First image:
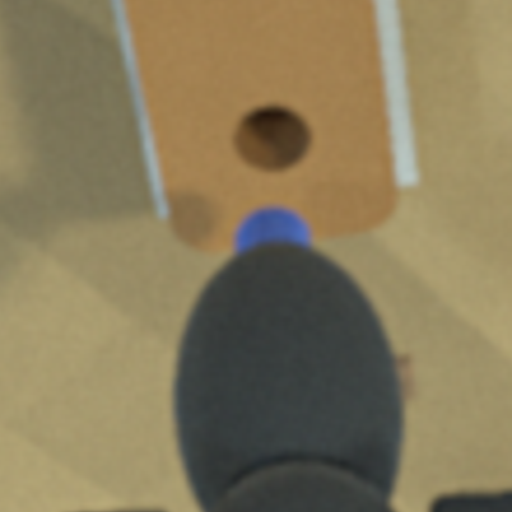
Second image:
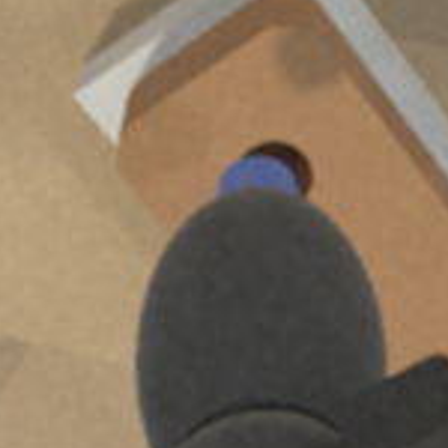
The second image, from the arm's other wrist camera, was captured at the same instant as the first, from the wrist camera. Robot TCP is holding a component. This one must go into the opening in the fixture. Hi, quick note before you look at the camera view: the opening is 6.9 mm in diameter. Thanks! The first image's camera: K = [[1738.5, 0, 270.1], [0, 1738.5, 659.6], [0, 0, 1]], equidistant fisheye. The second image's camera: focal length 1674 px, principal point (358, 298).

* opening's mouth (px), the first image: (272, 139)
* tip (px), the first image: (272, 237)
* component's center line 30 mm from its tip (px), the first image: (291, 442)
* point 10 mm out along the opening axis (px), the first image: (276, 195)
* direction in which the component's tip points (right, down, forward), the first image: [-0.04, -0.68, 0.73]
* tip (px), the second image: (256, 190)
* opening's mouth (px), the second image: (274, 177)
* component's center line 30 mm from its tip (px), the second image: (262, 396)
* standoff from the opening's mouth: 10.7 mm
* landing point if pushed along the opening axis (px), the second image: (256, 140)
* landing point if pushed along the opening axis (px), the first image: (268, 175)
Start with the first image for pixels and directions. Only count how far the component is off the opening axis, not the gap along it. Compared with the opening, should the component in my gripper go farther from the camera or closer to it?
It should go closer to the camera.
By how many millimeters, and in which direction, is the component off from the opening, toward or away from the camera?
3.7 mm away from the camera
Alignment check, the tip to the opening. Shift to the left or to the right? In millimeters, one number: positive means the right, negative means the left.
+0.5
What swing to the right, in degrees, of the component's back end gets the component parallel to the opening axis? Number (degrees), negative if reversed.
-1
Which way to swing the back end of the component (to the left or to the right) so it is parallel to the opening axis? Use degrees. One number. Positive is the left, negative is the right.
+1
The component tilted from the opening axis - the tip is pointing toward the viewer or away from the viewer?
away
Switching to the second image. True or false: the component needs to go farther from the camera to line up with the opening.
True
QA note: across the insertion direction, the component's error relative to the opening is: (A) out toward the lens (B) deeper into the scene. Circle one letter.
A
